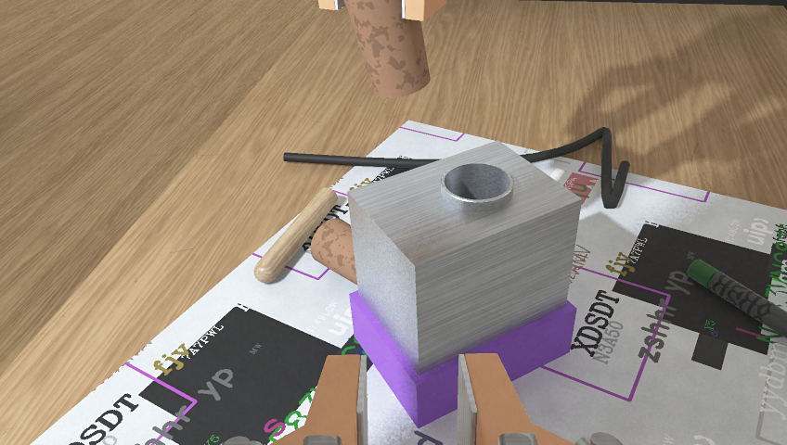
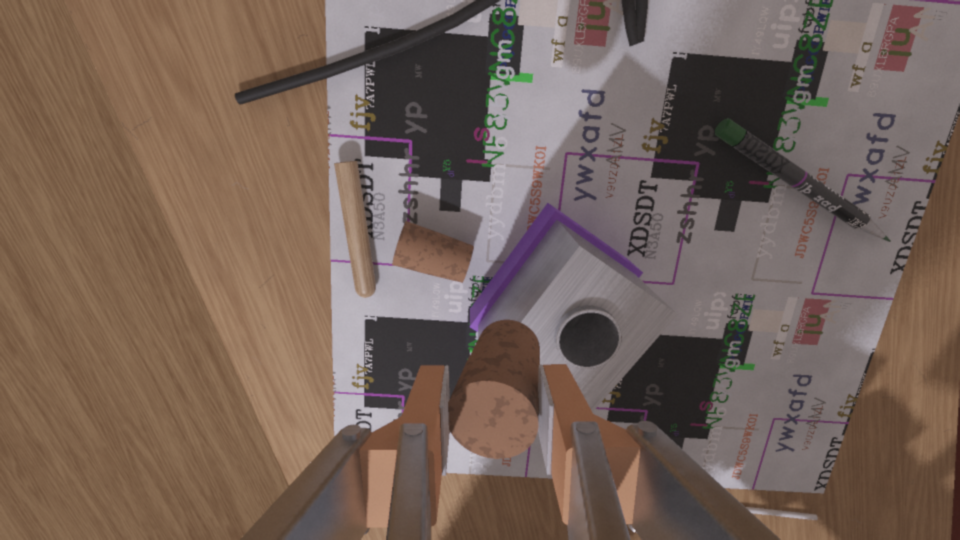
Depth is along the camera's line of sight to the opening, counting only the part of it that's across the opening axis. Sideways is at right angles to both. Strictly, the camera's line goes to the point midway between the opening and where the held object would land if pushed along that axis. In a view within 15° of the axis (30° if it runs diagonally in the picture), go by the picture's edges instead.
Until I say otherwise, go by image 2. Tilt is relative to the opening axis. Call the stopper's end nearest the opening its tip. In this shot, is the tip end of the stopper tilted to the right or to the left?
It's tilted to the right.

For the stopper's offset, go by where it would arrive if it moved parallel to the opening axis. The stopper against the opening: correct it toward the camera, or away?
away

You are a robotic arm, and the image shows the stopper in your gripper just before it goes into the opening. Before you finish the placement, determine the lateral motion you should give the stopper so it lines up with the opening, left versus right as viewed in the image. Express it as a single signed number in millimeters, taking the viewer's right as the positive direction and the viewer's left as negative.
+33.7 mm
